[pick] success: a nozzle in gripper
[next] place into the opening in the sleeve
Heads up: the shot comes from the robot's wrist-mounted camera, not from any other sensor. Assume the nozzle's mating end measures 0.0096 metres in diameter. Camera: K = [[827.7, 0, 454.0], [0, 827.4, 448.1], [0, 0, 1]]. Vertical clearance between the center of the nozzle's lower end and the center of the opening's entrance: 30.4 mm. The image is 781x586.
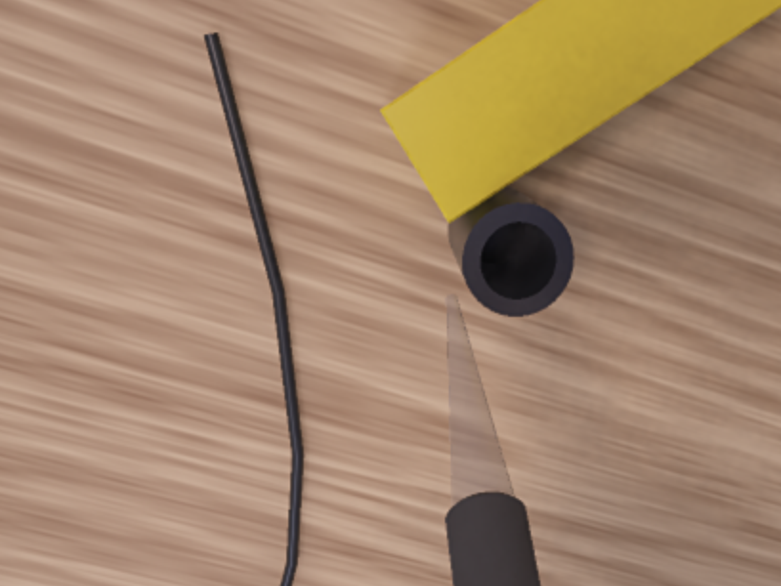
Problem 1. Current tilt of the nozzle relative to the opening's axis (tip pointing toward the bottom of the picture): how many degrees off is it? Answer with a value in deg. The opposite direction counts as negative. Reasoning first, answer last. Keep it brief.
Tip at (451, 298)
50 mm back along its center line: (490, 547)
If it were straight, that would be at (479, 386)
The difference has a component of 183.9 px toward the bottom of the picture
At about 6.98 px/mm, that's 183.9 / 6.98 = 26.3 mm
Its back end leans asin(26.3 / 50) = 32° that way, so its tip points toward the top of the picture
So: -32

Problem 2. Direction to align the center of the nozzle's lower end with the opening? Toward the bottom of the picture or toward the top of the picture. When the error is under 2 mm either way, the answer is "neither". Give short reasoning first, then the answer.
Tip at (451, 298), opening at (518, 261)
Gap along the axis ≈ 30.4 mm
Pushed straight in, it lands at (441, 267)
Its miss has a component of 5.0 px toward the bottom of the picture
Scale that way ≈ 4.8 px/mm
Offset = 5.0 / 4.8 = 1.0 mm
So: neither

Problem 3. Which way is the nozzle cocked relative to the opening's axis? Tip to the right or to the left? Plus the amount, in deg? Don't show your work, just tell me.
3 degrees left

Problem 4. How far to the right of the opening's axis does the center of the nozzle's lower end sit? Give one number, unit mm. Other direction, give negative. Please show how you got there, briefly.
Tip at (451, 298), opening at (518, 261)
Gap along the axis ≈ 30.4 mm
Pushed straight in, it lands at (441, 267)
Its miss has a component of 76.6 px to the left
Scale that way ≈ 4.73 px/mm
Offset = 76.6 / 4.73 = 16.2 mm
So: -16.2

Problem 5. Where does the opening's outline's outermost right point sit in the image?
(556, 260)

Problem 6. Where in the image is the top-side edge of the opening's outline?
(519, 221)

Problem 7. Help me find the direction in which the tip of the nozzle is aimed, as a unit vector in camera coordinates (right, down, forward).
[-0.11, -0.81, 0.58]

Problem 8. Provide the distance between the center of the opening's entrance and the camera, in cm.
17.9 cm

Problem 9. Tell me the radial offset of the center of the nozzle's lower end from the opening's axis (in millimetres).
16.2
